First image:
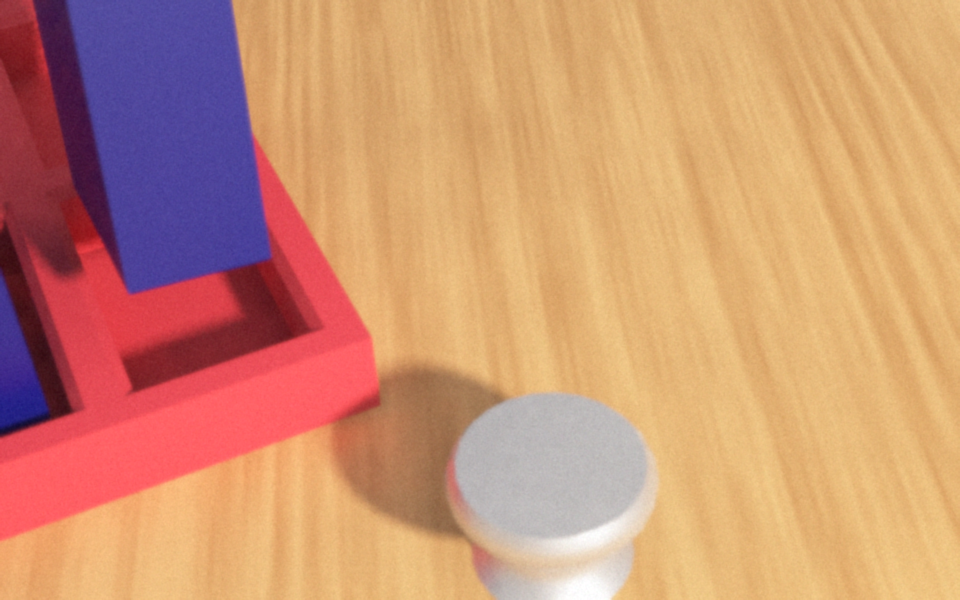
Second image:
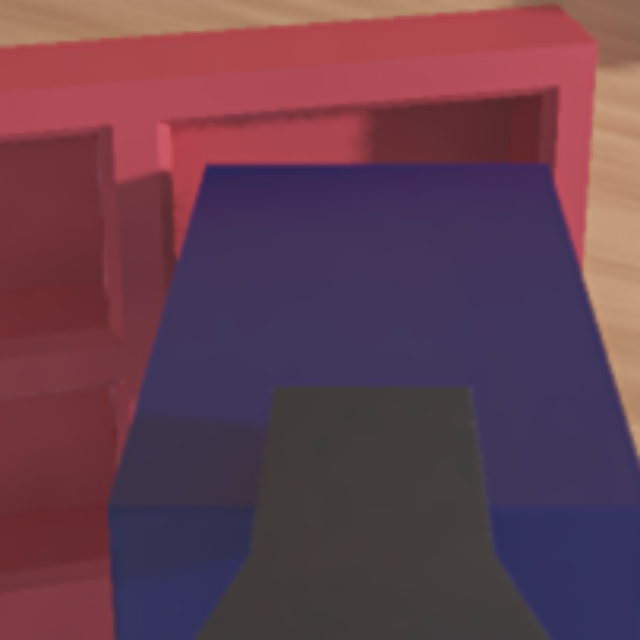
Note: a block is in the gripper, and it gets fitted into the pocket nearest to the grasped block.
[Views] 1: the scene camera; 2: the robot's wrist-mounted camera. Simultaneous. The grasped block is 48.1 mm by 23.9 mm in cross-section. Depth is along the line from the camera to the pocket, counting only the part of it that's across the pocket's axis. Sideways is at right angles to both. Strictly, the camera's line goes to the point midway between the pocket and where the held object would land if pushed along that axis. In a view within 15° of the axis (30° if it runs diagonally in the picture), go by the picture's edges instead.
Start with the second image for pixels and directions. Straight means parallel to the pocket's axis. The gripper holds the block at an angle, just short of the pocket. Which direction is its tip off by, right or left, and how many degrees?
Right, 10.5 degrees
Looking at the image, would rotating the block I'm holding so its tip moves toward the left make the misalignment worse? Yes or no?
No
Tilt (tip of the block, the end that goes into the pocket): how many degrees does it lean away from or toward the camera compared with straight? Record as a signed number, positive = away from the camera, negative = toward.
9.2°
